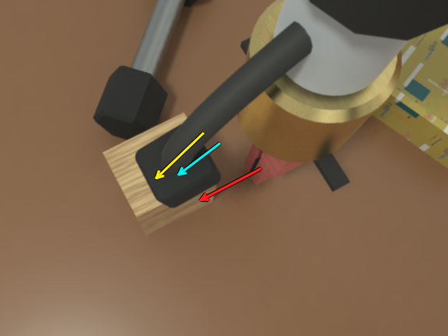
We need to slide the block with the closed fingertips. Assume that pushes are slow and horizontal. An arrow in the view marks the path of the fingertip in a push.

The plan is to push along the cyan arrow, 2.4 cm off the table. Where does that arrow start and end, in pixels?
From (219, 143) to (178, 174)

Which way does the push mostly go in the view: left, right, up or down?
left

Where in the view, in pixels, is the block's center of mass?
(163, 179)

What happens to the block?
It slides along with almost no turn.
